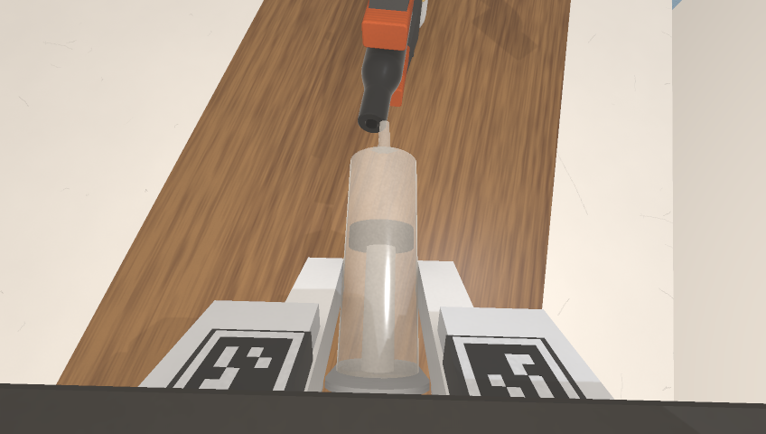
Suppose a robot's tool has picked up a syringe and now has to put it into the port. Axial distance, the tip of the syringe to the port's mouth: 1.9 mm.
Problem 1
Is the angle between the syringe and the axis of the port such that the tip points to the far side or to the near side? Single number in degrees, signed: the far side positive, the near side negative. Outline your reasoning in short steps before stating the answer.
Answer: If it were straight, the syringe would be seen about 50° from end-on
It's seen about 54° from end-on
Its back end leans 54 - 50 = 4° to the far side, so its tip points to the near side
Answer: -4
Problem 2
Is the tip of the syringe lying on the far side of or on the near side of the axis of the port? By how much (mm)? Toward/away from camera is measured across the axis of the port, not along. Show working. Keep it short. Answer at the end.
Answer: Tip at (384, 123), port at (371, 124)
Gap along the axis ≈ 1.9 mm
Pushed straight in, it lands at (385, 119)
Its miss has a component of 7.4 px to the near side
Scale that way ≈ 1.87 px/mm
Offset = 7.4 / 1.87 = 4.0 mm
Answer: 4.0 mm to the near side
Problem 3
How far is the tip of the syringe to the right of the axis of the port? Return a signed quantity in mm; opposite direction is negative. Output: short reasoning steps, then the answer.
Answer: Tip at (384, 123), port at (371, 124)
Gap along the axis ≈ 1.9 mm
Pushed straight in, it lands at (385, 119)
Its miss has a component of 12.6 px right
Scale that way ≈ 2.75 px/mm
Offset = 12.6 / 2.75 = 4.6 mm
Answer: 4.6
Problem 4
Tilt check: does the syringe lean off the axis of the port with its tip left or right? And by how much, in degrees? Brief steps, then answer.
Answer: Tip at (384, 123)
50 mm back along its center line: (380, 263)
If it were straight, that would be at (360, 258)
The difference has a component of 21.6 px right
At about 3.37 px/mm, that's 21.6 / 3.37 = 6.4 mm
Its back end leans asin(6.4 / 50) = 7° that way, so its tip points left
Answer: 7° left
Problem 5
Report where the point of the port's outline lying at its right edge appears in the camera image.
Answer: (378, 125)
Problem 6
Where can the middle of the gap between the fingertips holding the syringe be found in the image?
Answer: (380, 273)
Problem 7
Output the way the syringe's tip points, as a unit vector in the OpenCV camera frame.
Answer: [0.03, -0.95, 0.31]
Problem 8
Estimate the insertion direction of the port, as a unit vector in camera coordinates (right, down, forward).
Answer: [0.14, -0.91, 0.39]
